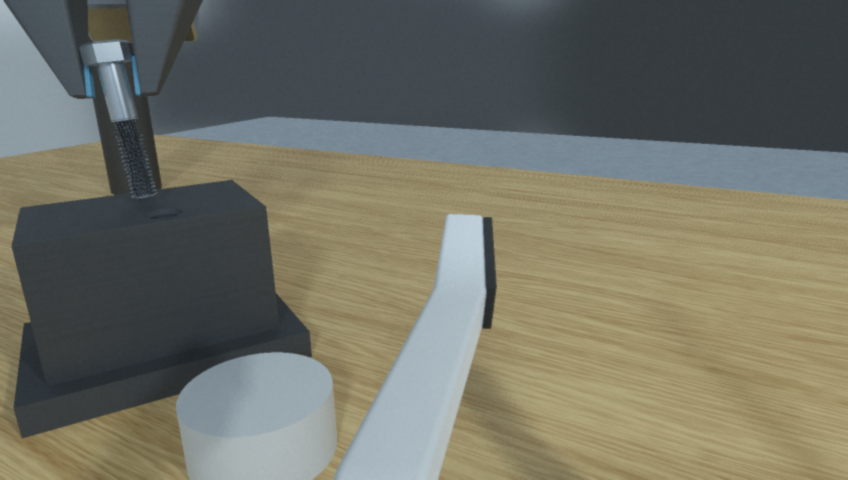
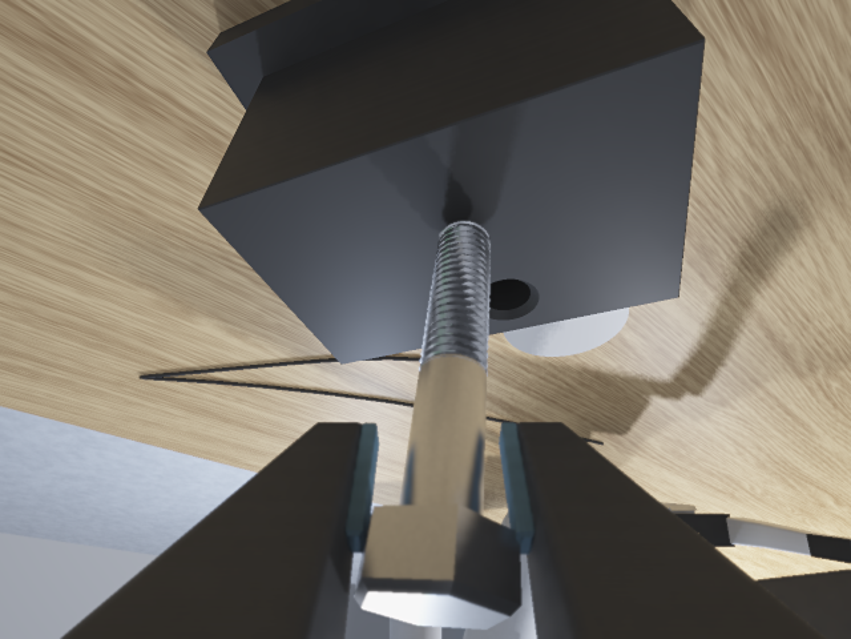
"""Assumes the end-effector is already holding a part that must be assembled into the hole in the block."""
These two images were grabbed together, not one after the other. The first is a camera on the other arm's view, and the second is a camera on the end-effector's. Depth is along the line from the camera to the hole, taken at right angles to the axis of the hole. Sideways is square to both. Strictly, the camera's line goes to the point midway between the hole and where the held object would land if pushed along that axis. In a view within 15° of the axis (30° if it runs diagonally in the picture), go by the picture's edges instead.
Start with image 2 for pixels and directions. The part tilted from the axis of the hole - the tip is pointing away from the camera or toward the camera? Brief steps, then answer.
Tip at [464, 241]
50 mm back along its center line: [446, 443]
If it were straight, that would be at [477, 456]
The difference has a component of 12.2 px toward the camera
At about 2.63 px/mm, that's 12.2 / 2.63 = 4.6 mm
Its back end leans asin(4.6 / 50) = 5° that way, so its tip points away from the camera
Answer: Away
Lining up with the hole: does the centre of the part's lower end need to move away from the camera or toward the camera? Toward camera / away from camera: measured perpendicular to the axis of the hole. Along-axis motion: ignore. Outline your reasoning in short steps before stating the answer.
Image 2: tip at [464, 241], hole at [507, 300]
Image 1: tip at [145, 196], hole at [163, 213]
Let g be the gap along the axis, d the offset away from image 2's camera, and s the offset to the right in image 2
s ≈ -8.8 mm
In image 2 it looks -14.6 mm out along the axis: 0.77 g + 0.64 d + 0.03 s = -14.6
In image 1 it looks 9.3 mm out along the axis: 0.97 g - 0.25 d - 0.02 s = 9.3
Solving: g = 2.8 mm, d = -25.7 mm
Answer: Away
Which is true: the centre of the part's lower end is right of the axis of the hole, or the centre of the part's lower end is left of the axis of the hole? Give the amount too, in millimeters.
Left, 8.8 mm
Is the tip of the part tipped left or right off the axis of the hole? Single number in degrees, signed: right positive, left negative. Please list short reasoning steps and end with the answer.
Tip at [464, 241]
50 mm back along its center line: [446, 443]
If it were straight, that would be at [477, 456]
The difference has a component of 27.5 px left
At about 6.43 px/mm, that's 27.5 / 6.43 = 4.3 mm
Its back end leans asin(4.3 / 50) = 5° that way, so its tip points right
Answer: 5
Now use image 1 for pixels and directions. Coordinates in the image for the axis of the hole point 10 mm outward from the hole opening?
[159, 192]
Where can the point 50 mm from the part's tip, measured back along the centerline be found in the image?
[117, 91]
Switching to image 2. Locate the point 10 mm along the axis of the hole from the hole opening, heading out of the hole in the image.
[510, 330]
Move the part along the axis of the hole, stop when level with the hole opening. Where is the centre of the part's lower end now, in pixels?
[464, 232]
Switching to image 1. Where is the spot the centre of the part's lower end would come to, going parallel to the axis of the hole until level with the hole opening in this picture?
[146, 202]
